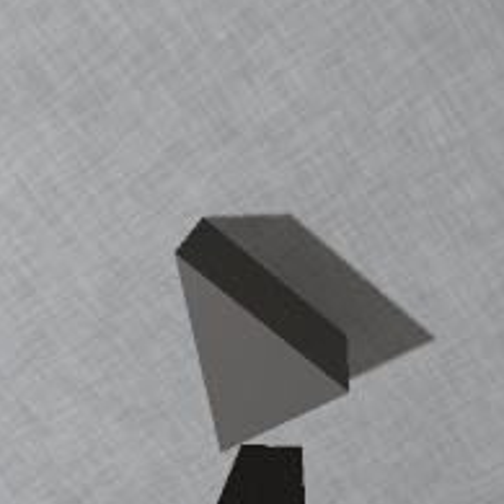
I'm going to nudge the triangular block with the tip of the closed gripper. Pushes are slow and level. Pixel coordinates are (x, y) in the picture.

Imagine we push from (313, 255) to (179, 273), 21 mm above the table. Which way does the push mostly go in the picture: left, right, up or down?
left

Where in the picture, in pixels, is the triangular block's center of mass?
(257, 340)

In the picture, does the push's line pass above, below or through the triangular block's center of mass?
Above it

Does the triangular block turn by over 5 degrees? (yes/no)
yes
